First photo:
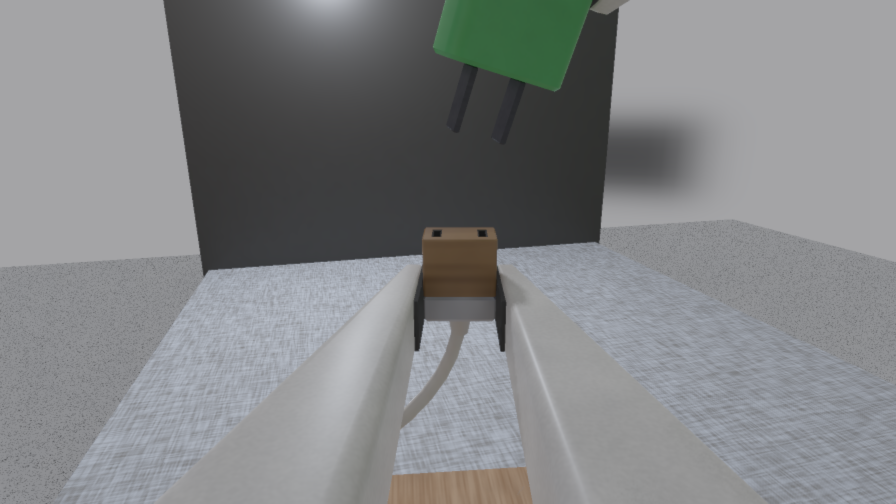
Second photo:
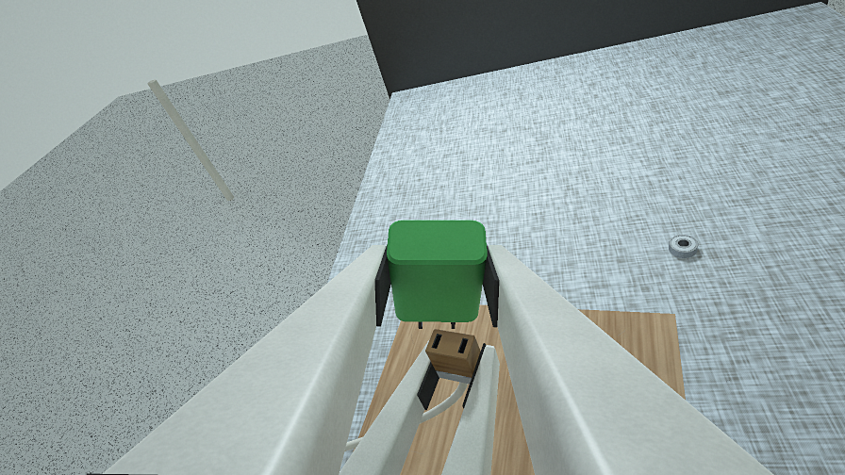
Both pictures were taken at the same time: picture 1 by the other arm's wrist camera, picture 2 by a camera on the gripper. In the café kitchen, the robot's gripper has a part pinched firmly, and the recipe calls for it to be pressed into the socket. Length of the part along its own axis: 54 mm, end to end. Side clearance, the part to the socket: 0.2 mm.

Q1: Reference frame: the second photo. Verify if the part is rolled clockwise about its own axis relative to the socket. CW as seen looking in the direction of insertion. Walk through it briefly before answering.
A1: Across its tip, its midline runs from (418, 321) to (454, 322)
Matched to the socket, that would run from (419, 316) to (453, 327)
So it's rolled about 19° counterclockwise
Final answer: No
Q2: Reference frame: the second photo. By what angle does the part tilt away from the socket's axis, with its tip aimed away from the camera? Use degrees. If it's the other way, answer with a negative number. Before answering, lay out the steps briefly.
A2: Tip at (436, 321)
50 mm back along its center line: (436, 248)
If it were straight, that would be at (395, 234)
The difference has a component of 24.2 px toward the camera
At about 2.12 px/mm, that's 24.2 / 2.12 = 11.4 mm
Its back end leans asin(11.4 / 50) = 13° that way, so its tip points away from the camera
Final answer: +13
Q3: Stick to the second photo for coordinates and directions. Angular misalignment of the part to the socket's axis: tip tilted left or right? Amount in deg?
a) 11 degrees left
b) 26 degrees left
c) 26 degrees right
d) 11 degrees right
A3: a
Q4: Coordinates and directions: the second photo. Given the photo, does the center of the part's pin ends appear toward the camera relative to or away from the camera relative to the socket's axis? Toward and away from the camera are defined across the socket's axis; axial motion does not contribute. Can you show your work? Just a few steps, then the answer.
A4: The second photo: tip at (436, 321), socket at (449, 343)
The first photo: tip at (475, 135), socket at (459, 233)
Let g be the gap along the axis, d the offset away from the second photo's camera, and s the offset to the right in the second photo
s ≈ -1.2 mm
In the second photo it looks 9.6 mm out along the axis: 0.58 g + 0.82 d = 9.6
In the first photo it looks 24.2 mm out along the axis: 0.96 g + 0.22 d + 0.19 s = 24.2
Solving: g = 27.2 mm, d = -7.5 mm
Final answer: Toward
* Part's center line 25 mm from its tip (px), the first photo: (508, 31)
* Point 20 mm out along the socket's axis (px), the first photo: (459, 161)
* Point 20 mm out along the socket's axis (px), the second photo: (437, 317)
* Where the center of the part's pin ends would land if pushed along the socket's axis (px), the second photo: (453, 357)
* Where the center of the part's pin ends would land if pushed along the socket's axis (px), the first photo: (474, 240)
